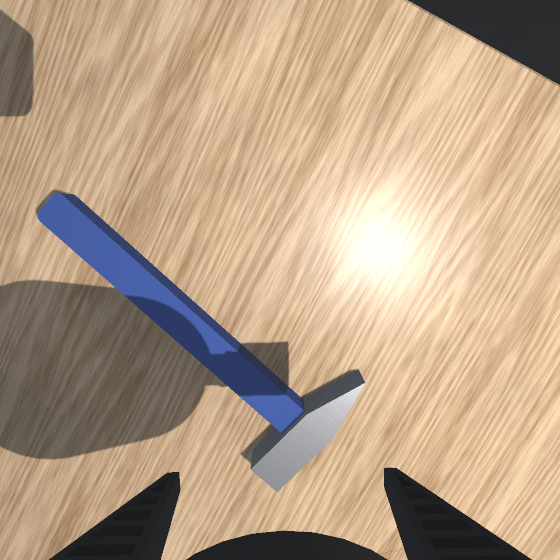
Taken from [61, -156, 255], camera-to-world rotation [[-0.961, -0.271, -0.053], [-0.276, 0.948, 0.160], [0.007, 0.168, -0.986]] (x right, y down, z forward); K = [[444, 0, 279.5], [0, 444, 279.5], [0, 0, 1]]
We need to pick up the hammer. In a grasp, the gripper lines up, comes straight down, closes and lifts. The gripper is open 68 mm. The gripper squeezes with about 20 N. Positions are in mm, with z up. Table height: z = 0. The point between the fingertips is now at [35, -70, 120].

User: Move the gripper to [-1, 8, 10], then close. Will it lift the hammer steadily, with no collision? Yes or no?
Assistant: No

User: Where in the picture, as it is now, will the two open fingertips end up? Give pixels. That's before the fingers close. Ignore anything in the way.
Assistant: [245, 497] and [356, 495]

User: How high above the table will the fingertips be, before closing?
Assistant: 10 mm

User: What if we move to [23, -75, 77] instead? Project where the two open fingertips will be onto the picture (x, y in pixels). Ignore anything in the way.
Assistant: [231, 415] and [390, 412]
